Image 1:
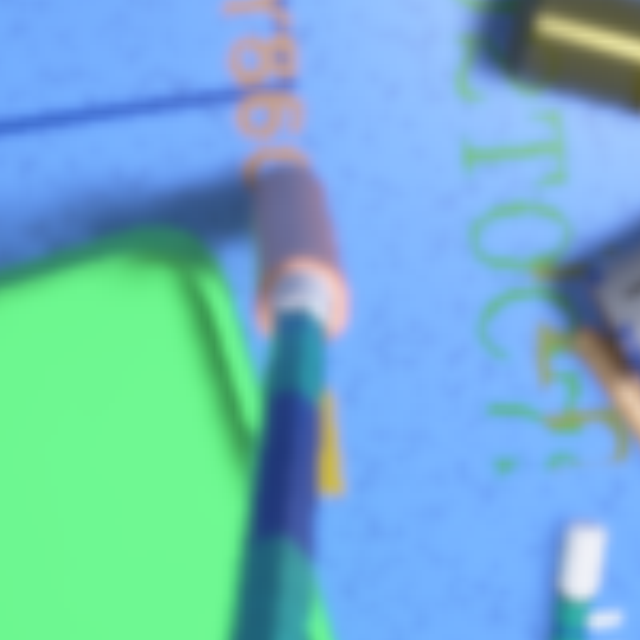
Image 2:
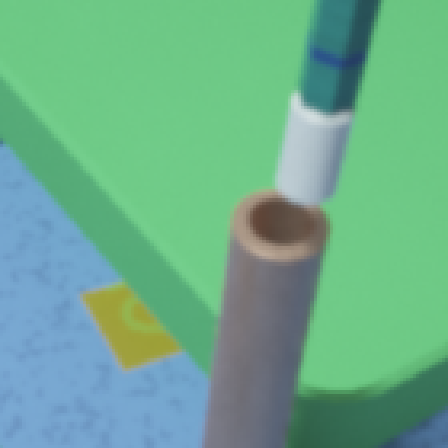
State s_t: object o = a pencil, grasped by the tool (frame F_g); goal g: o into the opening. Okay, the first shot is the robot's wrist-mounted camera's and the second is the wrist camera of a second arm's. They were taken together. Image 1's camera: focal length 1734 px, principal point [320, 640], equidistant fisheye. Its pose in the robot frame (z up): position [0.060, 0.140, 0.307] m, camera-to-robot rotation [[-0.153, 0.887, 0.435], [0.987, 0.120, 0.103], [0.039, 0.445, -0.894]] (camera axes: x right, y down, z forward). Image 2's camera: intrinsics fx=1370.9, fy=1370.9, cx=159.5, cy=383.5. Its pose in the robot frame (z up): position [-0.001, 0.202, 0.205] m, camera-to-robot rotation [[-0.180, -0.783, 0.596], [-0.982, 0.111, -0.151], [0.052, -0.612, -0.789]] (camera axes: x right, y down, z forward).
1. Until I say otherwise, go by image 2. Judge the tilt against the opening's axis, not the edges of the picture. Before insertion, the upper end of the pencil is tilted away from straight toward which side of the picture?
Right
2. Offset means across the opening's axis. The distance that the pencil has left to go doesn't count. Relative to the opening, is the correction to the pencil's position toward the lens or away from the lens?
Away from the lens
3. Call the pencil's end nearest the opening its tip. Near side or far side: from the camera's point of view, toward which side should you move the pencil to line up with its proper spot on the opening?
Far side
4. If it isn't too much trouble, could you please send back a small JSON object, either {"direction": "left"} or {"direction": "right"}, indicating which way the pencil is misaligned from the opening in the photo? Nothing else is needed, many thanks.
{"direction": "right"}
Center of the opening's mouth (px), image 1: [301, 307]
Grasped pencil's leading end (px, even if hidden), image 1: [302, 294]
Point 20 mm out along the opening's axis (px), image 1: [305, 348]
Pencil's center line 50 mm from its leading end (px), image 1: [286, 441]
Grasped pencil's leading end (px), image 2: [305, 190]
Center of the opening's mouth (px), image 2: [281, 221]
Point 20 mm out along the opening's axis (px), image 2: [301, 106]
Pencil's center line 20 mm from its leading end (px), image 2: [334, 57]
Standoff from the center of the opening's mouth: 9.9 mm
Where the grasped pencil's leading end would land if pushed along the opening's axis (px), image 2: [295, 244]
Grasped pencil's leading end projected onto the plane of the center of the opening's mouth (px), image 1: [300, 276]
